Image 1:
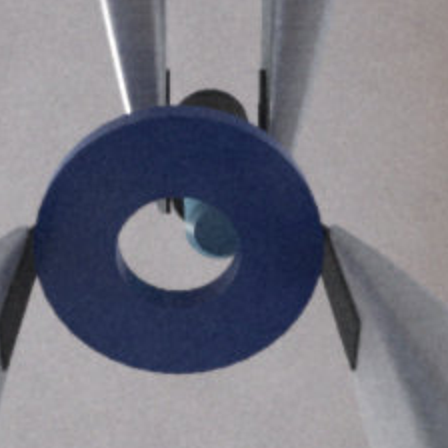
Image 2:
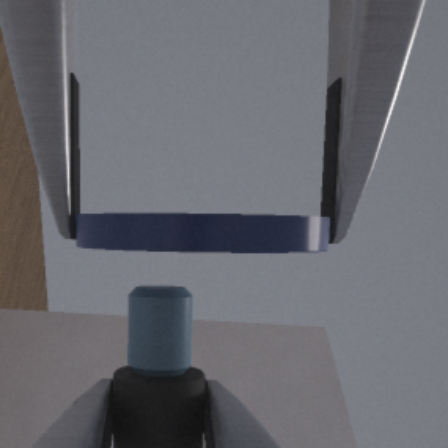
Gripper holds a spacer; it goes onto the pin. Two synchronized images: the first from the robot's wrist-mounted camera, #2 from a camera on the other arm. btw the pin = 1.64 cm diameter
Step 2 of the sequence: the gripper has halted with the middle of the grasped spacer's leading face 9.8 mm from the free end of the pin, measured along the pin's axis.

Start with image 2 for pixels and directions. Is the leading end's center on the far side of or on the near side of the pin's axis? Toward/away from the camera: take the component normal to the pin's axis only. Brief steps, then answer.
Image 2: leading end at (201, 248), pin at (160, 287)
Image 1: leading end at (178, 238), pin at (220, 232)
Let g be the gap along the axis, d the offset away from image 2's camera, and s the offset to the right in image 2
s ≈ 9.8 mm
In image 2 it looks 9.5 mm out along the axis: 1.0 g + 0.07 d = 9.5
In image 1 it looks 0.4 mm out along the axis: 0.46 g + 0.88 d - 0.13 s = 0.4
Solving: g = 9.7 mm, d = -3.2 mm
Answer: near side

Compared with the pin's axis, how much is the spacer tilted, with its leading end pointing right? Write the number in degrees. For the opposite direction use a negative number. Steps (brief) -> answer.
Leading end at (201, 248)
10 mm back along its center line: (202, 206)
If it were straight, that would be at (202, 206)
The difference has a component of 0.1 px left
At about 4.15 px/mm, that's 0.1 / 4.15 = 0.0 mm
Its back end leans asin(0.0 / 10) = 0° that way
Answer: 0

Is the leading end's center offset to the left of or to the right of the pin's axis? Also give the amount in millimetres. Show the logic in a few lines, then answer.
Leading end at (201, 248), pin at (160, 287)
Gap along the axis ≈ 9.8 mm
Pushed straight on, it lands at (200, 288)
Its miss has a component of 39.5 px right
Scale that way ≈ 4.02 px/mm
Offset = 39.5 / 4.02 = 9.8 mm
Answer: right, 9.8 mm
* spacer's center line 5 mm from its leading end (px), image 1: (178, 249)
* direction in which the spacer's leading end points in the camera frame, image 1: [0.00, -0.41, 0.91]
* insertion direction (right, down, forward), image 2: [-0.02, 0.99, 0.15]
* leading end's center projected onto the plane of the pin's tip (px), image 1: (178, 218)

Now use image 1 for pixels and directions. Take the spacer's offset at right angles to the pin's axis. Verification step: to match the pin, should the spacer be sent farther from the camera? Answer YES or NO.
YES

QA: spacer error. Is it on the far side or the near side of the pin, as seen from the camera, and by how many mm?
Near side, 4.2 mm
